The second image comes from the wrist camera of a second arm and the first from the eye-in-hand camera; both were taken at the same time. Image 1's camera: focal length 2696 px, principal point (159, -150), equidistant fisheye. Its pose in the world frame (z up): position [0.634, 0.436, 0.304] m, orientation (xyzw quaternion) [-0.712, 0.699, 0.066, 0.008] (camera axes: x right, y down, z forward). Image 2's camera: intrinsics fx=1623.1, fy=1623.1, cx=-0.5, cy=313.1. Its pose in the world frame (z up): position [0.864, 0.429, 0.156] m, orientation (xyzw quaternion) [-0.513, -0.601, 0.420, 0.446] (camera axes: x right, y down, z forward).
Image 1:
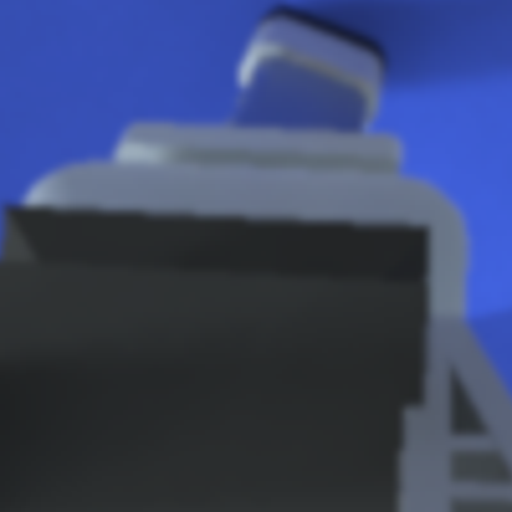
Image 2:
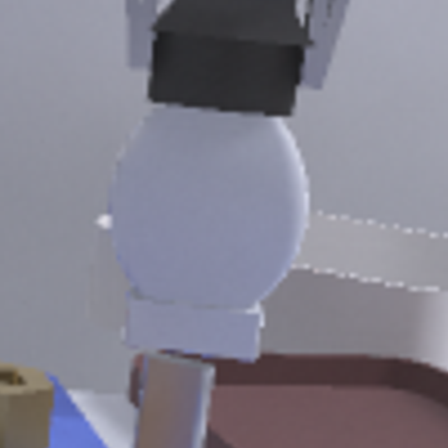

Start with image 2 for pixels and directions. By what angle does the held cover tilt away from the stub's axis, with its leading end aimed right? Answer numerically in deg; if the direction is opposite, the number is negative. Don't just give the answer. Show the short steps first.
Leading end at (188, 344)
50 mm back along its center line: (225, 59)
If it were straight, that would be at (228, 60)
The difference has a component of 2.6 px left
At about 5.95 px/mm, that's 2.6 / 5.95 = 0.4 mm
Its tail end leans asin(0.4 / 50) = 0° that way
=> 0
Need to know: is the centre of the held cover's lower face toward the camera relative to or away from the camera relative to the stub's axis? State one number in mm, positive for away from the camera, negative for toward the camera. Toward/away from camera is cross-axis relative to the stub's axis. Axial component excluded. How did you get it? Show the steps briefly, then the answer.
Image 2: leading end at (188, 344), stub at (179, 360)
Image 1: leading end at (261, 213), stub at (278, 194)
Let g be the gap along the axis, d the offset away from image 2's camera, and s the offset to the right in image 2
s ≈ 1.1 mm
In image 2 it looks 3.0 mm out along the axis: 0.96 g + 0.26 d = 3.0
In image 1 it looks 2.0 mm out along the axis: 0.21 g + 0.96 d + 0.19 s = 2.0
Solving: g = 2.8 mm, d = 1.3 mm
=> 1.3
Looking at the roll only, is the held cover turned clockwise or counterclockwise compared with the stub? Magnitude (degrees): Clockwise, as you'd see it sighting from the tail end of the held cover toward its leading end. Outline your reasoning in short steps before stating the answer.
Across its leading end, its midline runs from (123, 336) to (253, 352)
Matched to the stub, that would run from (127, 332) to (251, 356)
So it's rolled about 20° counterclockwise
=> 20° counterclockwise
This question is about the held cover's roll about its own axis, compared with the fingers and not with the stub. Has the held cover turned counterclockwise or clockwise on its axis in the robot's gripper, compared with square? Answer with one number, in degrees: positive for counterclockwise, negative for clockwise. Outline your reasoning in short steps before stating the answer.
Across its leading end, its midline runs from (123, 336) to (253, 352)
Square in the fingers, that would run from (123, 336) to (254, 352)
So it's rolled about 0°
=> 0
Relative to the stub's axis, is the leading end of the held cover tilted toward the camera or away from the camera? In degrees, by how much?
2° toward
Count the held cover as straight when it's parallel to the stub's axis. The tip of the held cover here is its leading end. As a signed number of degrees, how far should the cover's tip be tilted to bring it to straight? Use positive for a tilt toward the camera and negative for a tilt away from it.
-2°
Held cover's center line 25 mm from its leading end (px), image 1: (240, 295)
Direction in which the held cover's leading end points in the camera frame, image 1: [0.10, -0.11, 0.99]
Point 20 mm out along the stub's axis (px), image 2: (195, 250)
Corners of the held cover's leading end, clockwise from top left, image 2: (124, 327), (251, 342), (256, 361), (123, 345)
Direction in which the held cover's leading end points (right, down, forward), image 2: [-0.10, 0.97, 0.21]
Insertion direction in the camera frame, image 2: [-0.11, 0.96, 0.25]
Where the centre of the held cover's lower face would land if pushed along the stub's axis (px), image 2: (186, 359)
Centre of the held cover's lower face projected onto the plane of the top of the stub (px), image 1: (263, 206)
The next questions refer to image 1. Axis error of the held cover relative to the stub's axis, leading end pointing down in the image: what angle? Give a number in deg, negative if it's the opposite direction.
-2
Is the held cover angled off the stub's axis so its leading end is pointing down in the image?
No
